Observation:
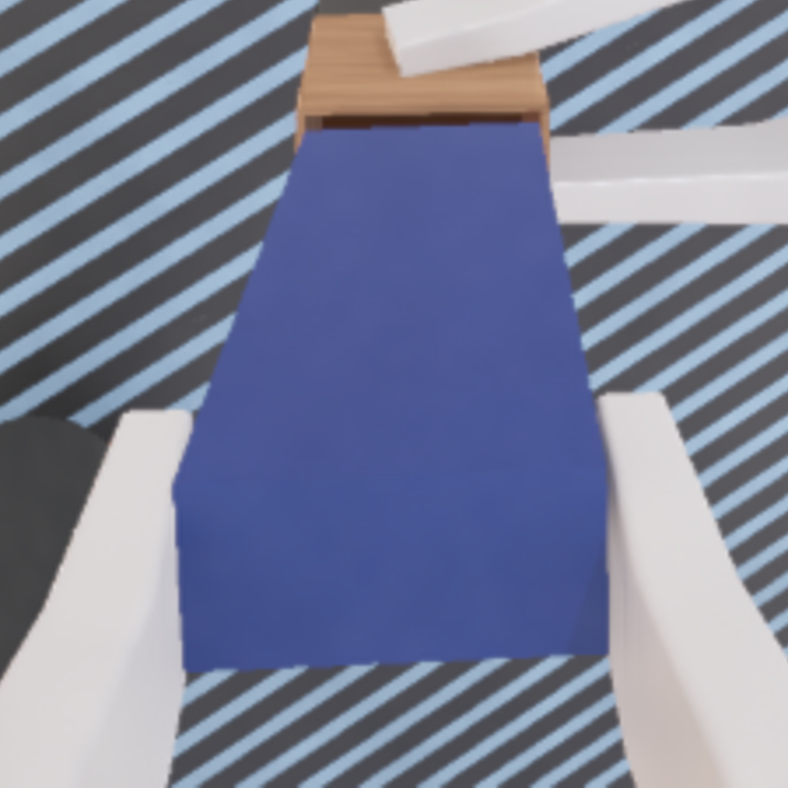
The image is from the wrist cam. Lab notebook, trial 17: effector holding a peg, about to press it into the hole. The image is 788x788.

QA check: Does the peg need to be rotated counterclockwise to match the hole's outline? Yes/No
No
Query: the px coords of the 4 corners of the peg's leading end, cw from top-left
(304, 131), (539, 122), (542, 228), (310, 236)
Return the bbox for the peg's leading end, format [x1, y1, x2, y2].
[304, 122, 542, 236]
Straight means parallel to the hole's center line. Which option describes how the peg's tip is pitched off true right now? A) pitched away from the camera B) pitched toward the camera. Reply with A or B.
A
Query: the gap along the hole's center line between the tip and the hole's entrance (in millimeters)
14
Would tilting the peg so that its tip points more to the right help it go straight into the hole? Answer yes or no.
no
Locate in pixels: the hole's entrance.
(423, 167)
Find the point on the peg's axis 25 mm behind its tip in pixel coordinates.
(419, 239)
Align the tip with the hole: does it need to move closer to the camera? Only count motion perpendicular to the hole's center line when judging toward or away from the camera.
no
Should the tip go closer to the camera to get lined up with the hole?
no
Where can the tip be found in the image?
(424, 179)
